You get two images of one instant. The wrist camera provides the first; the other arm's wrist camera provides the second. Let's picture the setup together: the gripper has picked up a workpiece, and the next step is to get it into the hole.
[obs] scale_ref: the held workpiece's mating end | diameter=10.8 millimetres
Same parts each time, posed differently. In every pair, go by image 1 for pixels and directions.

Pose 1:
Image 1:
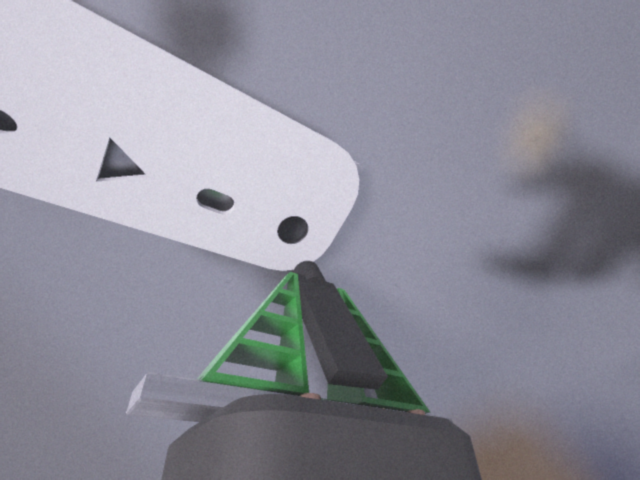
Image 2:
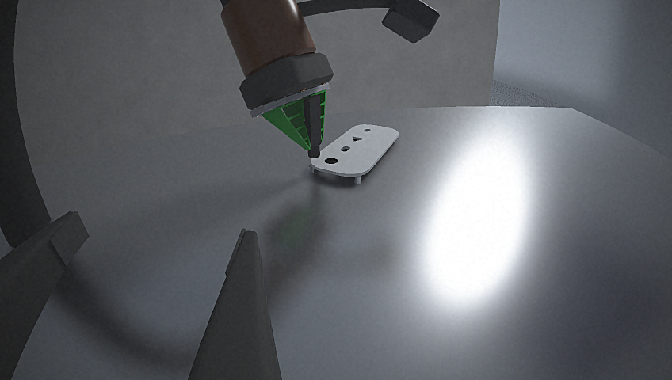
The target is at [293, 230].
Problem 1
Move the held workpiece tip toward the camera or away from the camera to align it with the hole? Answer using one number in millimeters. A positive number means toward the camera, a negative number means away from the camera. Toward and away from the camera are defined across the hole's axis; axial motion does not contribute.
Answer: 15.9
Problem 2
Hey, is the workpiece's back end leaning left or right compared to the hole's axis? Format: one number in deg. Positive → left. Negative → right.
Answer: -2

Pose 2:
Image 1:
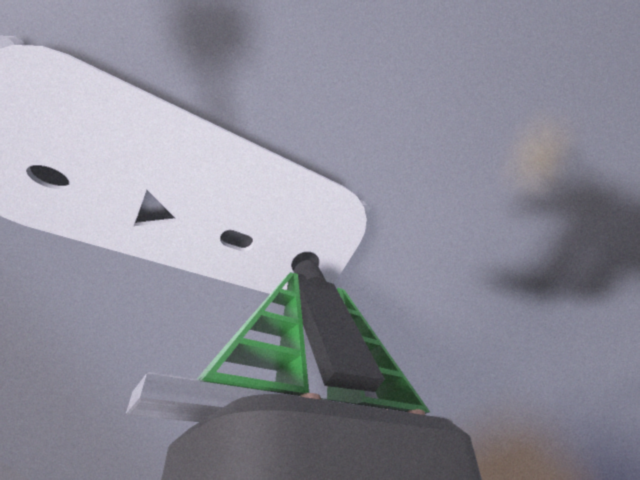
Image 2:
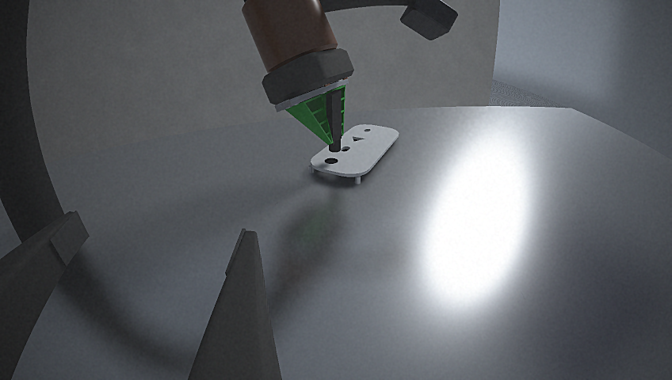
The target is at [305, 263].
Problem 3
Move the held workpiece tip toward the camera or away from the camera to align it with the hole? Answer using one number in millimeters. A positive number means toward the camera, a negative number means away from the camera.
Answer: -3.9
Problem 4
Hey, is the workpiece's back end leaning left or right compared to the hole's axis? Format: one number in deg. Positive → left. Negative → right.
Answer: -2
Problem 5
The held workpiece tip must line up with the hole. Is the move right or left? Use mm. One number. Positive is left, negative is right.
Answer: -0.8

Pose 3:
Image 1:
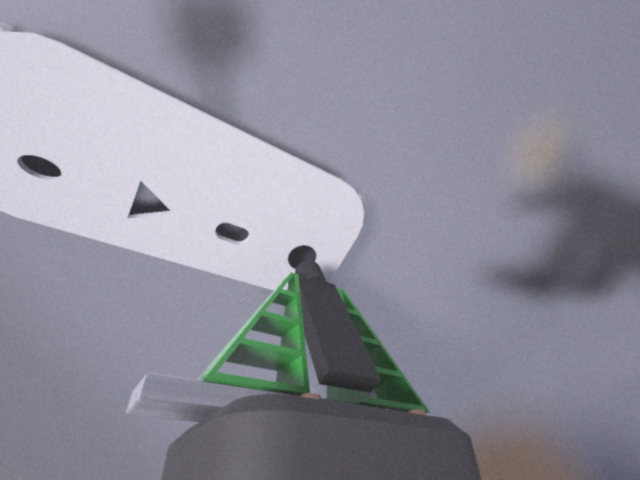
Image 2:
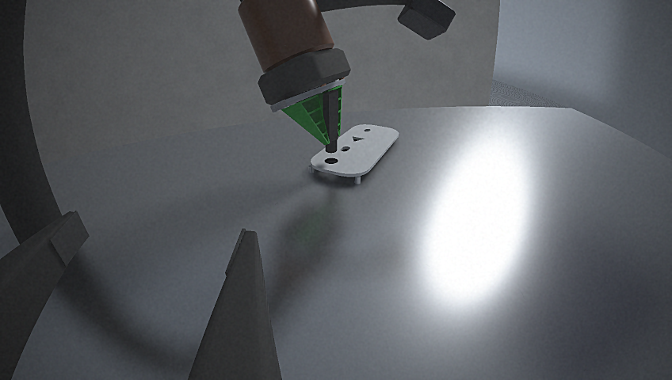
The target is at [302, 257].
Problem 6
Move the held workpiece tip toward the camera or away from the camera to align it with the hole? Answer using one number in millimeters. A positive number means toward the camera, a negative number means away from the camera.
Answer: 0.0
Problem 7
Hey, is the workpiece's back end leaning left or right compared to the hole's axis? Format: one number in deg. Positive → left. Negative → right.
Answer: 0
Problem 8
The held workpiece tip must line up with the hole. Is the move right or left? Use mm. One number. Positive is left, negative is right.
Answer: 0.0

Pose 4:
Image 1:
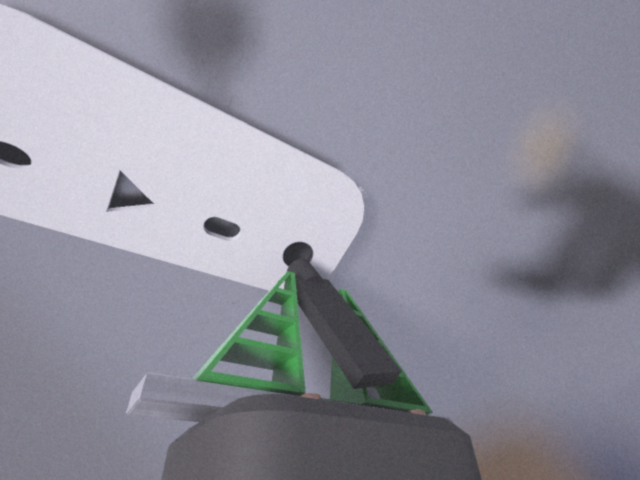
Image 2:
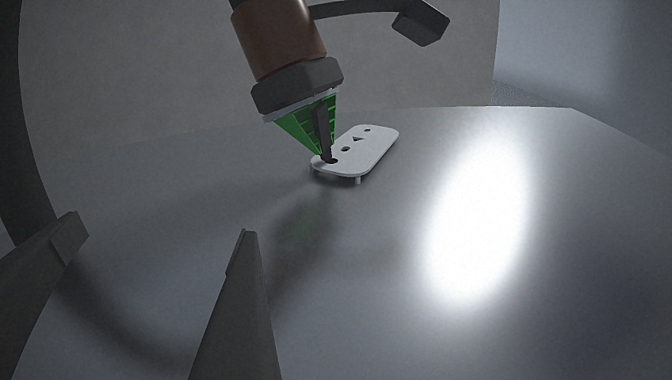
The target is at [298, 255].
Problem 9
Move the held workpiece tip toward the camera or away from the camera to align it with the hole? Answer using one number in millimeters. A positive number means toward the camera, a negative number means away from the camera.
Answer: 4.1
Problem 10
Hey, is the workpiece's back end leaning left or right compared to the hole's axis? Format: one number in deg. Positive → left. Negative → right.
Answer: -12
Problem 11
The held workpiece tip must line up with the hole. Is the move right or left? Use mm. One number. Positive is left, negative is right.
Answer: -1.9

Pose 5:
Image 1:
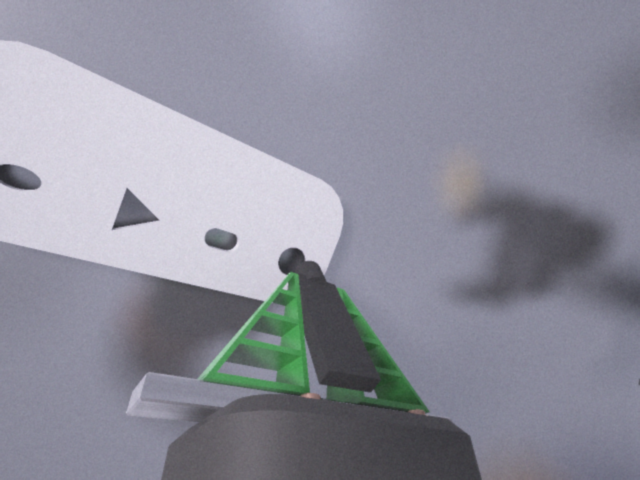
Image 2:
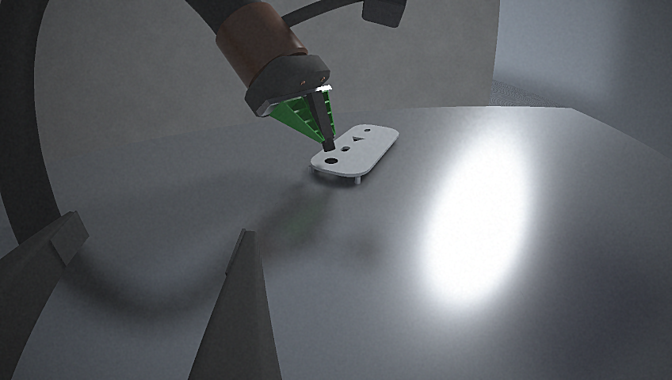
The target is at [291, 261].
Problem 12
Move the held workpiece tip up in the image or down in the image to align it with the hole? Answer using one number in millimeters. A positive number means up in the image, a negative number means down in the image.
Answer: 1.0
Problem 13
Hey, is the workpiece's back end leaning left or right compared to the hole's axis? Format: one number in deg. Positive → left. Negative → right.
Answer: 11
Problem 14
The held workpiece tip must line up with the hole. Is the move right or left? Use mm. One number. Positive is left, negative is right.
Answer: 2.0

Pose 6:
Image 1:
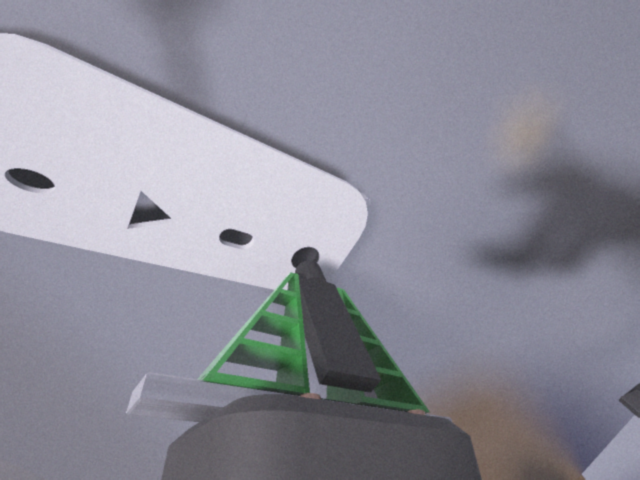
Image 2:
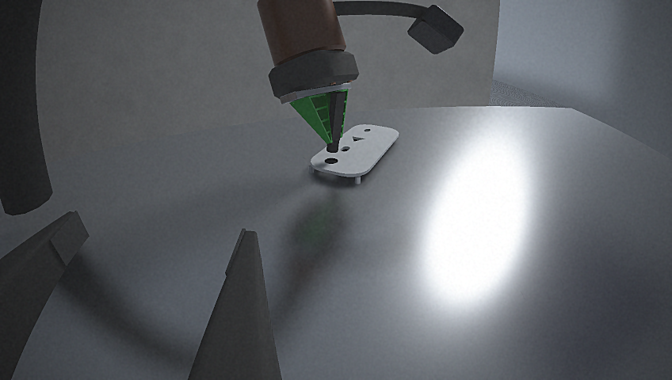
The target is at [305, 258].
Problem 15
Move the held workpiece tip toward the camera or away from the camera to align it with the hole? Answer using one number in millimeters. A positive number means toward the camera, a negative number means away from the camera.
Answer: -1.6
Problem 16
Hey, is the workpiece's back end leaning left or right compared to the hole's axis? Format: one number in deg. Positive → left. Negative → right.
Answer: 1
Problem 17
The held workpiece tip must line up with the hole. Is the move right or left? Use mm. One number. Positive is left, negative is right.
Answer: -1.4
